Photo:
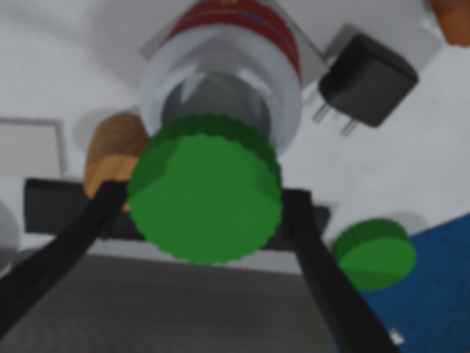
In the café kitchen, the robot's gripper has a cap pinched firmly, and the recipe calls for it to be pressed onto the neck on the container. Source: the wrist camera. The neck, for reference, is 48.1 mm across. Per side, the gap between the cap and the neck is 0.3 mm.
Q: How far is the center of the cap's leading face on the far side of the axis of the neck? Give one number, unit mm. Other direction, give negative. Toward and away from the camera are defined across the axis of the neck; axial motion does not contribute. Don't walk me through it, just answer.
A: +21.7
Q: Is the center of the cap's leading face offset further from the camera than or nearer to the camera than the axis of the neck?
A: Further
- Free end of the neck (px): (216, 124)
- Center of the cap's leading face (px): (210, 178)
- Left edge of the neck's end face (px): (152, 107)
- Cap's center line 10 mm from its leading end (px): (207, 192)
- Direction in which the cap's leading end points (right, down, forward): [0.02, -0.44, 0.90]
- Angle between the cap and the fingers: 0°
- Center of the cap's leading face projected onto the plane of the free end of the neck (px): (211, 176)
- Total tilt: 0°
